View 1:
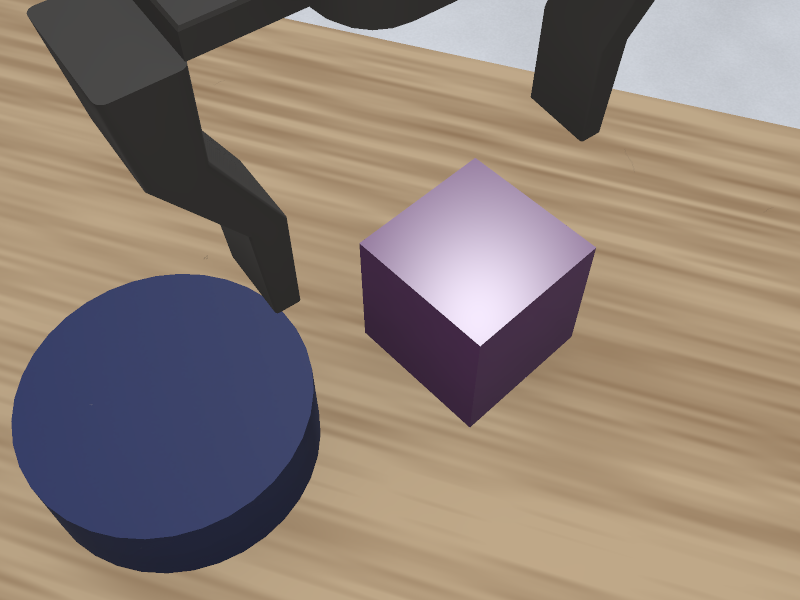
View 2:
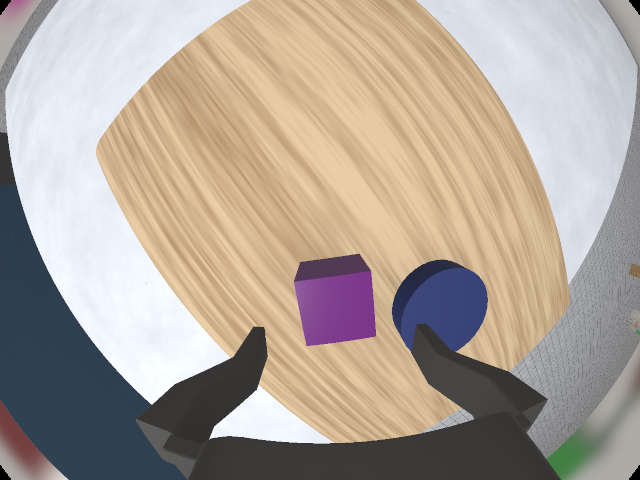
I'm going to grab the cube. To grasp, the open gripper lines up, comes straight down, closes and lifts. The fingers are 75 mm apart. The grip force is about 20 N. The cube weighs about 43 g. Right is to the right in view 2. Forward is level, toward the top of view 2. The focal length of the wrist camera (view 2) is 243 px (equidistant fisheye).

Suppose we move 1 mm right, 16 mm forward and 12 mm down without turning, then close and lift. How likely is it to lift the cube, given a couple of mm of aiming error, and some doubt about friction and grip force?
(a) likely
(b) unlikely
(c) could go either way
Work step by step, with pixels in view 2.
Open fingertips: [269, 304] and [411, 302]
Their height above the table: 28 mm
Way in: clear.
The fingers overlap it by 8 mm from their tips.
Width at the pads: 37 mm
Once gripped, the pads press on it about 5° from head-on.
Weight: about 43 g
Center of mass: [335, 297], 0 mm horizontally from the middle of where it's gripped
The pads can hold that.
Answer: a

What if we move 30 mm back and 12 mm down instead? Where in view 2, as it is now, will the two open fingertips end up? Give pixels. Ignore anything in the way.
[275, 372] and [399, 370]

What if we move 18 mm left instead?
[232, 339] and [380, 342]

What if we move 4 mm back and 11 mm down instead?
[270, 338] and [406, 336]

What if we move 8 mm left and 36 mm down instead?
[266, 310] and [383, 310]

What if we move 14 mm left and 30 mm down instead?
[254, 314] and [375, 315]

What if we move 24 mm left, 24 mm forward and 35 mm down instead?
[237, 275] and [360, 276]
